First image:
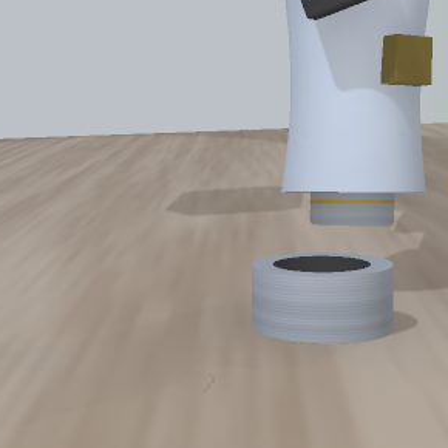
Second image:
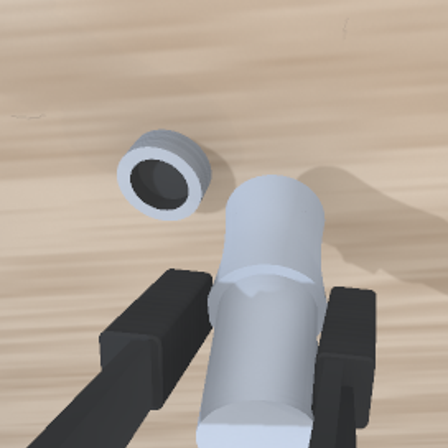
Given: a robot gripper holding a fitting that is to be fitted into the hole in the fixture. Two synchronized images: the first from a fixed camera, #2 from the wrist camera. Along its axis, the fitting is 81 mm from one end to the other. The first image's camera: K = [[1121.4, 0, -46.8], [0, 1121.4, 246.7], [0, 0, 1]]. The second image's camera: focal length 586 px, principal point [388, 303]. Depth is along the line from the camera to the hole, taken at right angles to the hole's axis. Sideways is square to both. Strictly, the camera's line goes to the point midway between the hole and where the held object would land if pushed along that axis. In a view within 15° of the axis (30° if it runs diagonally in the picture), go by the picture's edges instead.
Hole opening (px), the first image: [321, 263]
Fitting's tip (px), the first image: [351, 225]
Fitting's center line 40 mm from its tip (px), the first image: [356, 25]
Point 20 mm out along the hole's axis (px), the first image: [321, 150]
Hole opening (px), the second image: [159, 185]
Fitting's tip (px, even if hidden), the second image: [276, 206]
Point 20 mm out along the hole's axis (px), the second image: [134, 223]
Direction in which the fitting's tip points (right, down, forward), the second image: [-0.10, -0.65, 0.75]
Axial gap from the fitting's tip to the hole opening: 2.0 mm
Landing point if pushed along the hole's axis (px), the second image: [277, 202]
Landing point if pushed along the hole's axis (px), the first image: [351, 234]
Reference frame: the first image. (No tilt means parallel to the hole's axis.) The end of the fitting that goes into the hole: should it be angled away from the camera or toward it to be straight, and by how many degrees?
Away from the camera, 7°
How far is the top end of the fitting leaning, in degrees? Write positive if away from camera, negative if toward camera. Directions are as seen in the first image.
+7°
